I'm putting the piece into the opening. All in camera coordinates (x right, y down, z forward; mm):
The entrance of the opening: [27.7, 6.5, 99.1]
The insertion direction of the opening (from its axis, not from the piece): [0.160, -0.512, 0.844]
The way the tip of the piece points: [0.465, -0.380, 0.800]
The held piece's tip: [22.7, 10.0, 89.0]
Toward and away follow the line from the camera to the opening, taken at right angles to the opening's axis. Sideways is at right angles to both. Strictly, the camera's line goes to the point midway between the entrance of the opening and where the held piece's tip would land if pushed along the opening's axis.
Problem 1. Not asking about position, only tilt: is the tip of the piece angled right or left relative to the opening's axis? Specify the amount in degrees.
Right, 17°
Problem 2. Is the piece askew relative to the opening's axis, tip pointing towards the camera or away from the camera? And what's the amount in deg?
Away, 10°
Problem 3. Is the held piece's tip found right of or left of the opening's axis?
Left
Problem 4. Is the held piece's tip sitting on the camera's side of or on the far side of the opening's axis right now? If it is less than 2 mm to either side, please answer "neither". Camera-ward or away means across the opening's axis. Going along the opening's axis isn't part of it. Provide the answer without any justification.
Camera's side
